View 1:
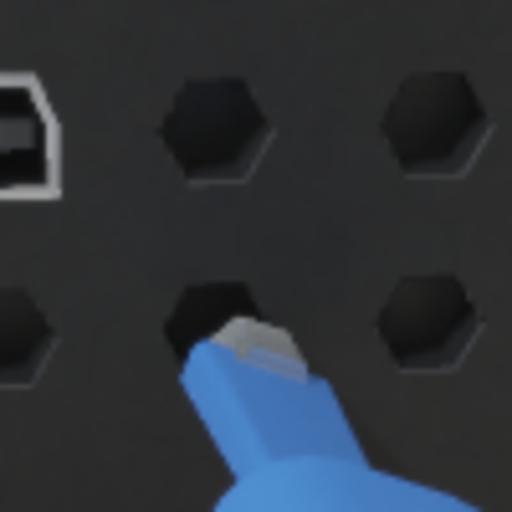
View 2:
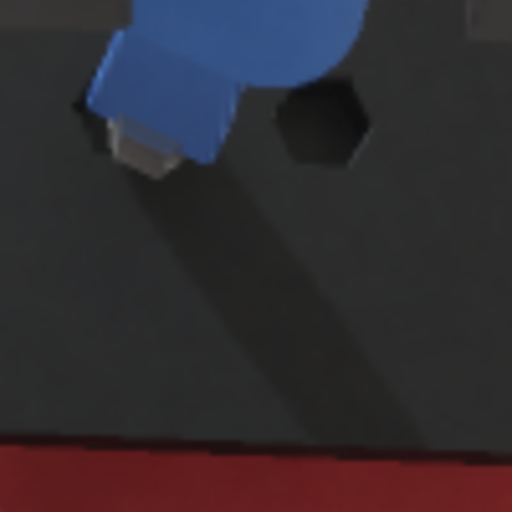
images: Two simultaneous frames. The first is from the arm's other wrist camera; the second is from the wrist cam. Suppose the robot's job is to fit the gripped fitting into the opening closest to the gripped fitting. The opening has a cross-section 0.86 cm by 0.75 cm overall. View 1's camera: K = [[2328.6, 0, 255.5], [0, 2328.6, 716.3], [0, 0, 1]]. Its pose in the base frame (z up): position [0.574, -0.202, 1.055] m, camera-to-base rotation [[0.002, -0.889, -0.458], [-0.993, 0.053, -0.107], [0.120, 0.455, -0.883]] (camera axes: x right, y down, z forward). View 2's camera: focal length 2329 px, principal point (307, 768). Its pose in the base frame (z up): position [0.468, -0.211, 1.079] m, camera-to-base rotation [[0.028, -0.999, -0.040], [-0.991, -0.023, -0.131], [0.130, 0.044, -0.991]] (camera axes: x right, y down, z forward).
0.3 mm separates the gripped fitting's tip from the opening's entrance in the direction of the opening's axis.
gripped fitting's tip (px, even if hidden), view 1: (243, 359)
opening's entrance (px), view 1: (217, 332)
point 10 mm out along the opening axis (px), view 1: (231, 373)
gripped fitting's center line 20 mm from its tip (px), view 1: (285, 440)
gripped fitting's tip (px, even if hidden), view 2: (149, 135)
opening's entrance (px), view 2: (126, 109)
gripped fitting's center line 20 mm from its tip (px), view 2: (175, 71)
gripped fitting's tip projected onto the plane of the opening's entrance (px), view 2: (149, 136)
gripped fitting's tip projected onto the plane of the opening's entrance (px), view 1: (242, 357)
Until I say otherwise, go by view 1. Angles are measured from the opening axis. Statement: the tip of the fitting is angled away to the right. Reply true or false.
false
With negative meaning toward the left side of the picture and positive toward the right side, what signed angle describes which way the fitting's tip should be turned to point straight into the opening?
+3°
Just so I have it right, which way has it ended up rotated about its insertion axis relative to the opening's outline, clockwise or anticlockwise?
Clockwise
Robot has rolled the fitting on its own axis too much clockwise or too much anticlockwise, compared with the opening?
clockwise
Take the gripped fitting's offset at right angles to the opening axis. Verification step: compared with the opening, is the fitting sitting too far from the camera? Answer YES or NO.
YES
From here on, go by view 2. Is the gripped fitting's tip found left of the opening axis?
no
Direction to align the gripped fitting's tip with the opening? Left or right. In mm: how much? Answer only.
2 mm left
